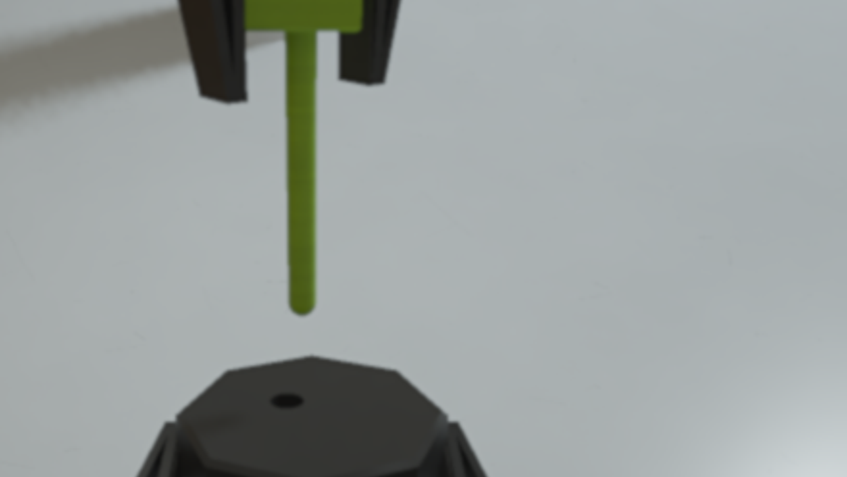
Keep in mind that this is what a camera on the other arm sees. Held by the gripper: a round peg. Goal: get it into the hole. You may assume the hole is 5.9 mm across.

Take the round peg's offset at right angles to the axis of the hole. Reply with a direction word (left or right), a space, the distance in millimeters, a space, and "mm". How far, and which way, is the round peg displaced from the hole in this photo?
right 3 mm
